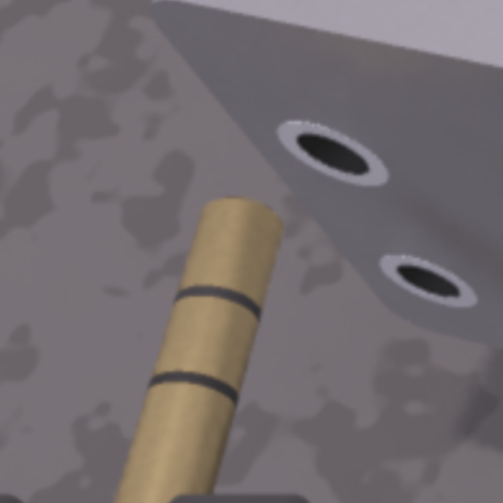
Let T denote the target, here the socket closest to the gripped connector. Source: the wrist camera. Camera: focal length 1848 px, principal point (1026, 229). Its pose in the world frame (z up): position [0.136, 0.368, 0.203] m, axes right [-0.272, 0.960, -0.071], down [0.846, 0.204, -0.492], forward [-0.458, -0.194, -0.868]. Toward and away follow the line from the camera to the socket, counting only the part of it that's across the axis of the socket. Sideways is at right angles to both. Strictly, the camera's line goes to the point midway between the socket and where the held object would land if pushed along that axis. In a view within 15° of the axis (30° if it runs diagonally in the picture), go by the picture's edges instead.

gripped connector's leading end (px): (245, 211)
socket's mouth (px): (333, 154)
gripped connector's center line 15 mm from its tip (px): (199, 374)
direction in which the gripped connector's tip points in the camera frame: [0.00, -0.83, 0.56]
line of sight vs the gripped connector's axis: 59°
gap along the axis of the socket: 9.9 mm
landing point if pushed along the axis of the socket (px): (301, 111)

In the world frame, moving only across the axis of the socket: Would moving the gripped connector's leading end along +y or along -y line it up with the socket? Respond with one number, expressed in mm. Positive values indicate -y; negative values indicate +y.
0.0

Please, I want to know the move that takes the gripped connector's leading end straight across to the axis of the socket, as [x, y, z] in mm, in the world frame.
[0.0, 0.0, -6.8]

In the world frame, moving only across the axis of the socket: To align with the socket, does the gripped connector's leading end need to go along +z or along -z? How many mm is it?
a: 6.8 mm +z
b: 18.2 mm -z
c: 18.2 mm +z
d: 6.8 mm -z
d

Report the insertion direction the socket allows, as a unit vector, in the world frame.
[-1.00, 0.00, 0.00]

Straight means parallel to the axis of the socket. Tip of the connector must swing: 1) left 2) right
2

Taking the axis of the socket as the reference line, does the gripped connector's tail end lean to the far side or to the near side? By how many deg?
13° to the near side

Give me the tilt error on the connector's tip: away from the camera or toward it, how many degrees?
Away from the camera, 13°

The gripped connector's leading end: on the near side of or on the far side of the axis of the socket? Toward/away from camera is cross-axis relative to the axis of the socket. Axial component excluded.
near side

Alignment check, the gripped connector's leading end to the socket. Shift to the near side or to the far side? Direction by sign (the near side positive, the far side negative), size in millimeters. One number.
-5.6
